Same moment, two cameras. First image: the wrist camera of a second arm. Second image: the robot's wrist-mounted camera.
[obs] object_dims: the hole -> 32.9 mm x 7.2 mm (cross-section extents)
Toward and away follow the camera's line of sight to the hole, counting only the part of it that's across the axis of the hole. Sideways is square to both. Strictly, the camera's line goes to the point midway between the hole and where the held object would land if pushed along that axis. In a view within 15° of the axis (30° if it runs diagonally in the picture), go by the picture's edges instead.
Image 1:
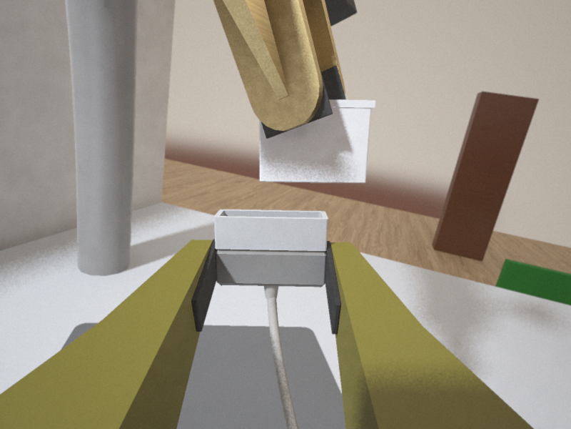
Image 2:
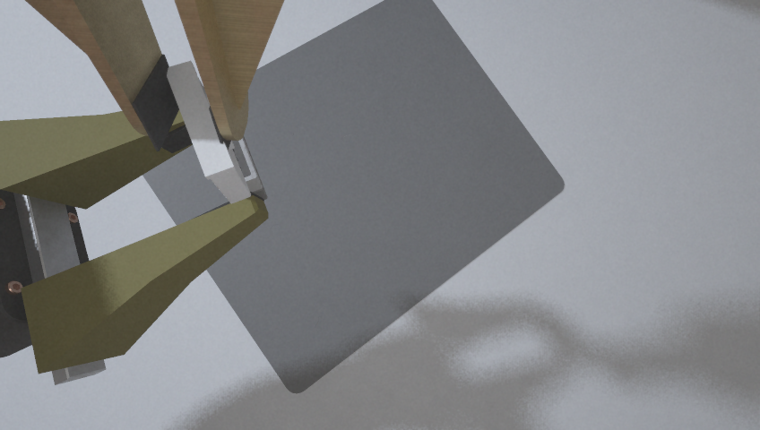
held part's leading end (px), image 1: [312, 180]
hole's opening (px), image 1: [271, 214]
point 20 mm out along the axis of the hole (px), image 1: [272, 151]
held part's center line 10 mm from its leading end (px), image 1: [313, 148]
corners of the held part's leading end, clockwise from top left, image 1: [260, 178], [361, 179], [366, 183], [259, 181]
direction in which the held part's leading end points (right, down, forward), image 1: [-0.02, 0.97, 0.26]
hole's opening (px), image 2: [226, 138]
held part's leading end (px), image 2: [223, 156]
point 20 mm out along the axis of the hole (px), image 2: [208, 107]
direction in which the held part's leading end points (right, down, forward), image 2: [-0.10, 0.29, 0.95]
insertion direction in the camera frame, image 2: [-0.10, 0.29, 0.95]
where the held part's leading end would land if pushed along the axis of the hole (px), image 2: [233, 170]
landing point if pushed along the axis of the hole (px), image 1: [310, 216]
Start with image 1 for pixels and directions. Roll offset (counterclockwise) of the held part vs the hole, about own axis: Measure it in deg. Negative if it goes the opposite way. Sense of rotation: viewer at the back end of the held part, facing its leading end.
1
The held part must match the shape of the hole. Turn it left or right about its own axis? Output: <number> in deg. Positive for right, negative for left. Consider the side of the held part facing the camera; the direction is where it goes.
-1
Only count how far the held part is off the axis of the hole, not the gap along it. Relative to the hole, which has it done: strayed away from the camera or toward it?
toward
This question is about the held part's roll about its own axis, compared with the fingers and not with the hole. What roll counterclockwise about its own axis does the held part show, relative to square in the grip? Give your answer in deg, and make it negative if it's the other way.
26
